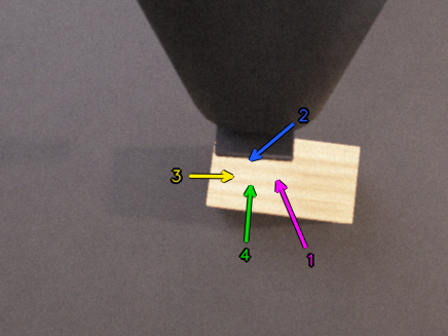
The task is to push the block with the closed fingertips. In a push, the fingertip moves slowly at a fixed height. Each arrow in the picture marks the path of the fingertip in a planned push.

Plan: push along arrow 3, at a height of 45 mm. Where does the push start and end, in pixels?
From (190, 175) to (231, 176)

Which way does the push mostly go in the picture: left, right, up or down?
right

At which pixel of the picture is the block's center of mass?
(281, 180)

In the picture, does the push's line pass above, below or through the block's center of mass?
Through it

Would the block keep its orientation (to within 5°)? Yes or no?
Yes
